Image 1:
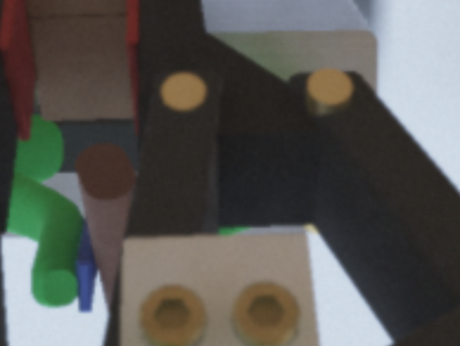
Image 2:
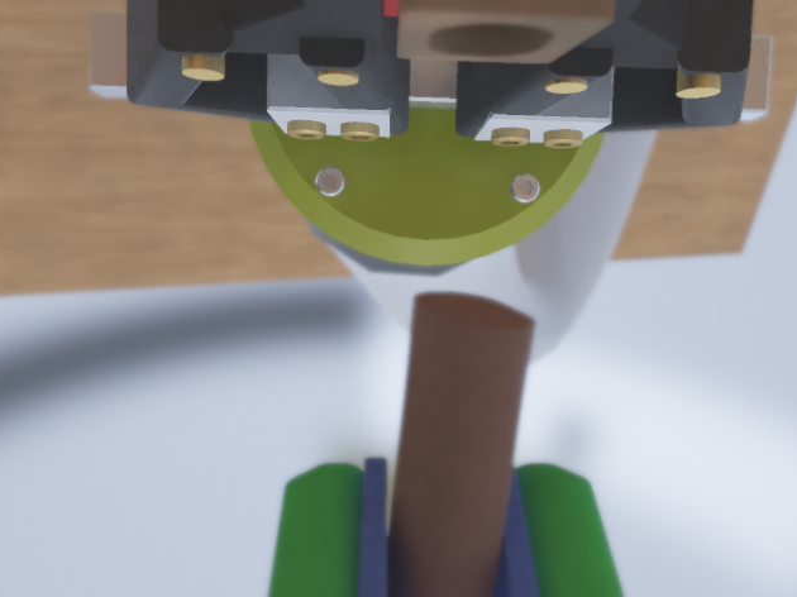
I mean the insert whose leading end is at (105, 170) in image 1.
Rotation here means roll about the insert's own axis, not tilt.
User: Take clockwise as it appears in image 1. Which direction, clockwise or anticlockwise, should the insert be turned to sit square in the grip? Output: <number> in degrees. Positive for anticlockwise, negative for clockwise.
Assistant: -22
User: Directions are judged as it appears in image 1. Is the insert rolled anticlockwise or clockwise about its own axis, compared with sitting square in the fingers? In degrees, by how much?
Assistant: 22° anticlockwise
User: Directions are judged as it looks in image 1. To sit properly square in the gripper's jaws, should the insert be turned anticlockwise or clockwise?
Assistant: Clockwise
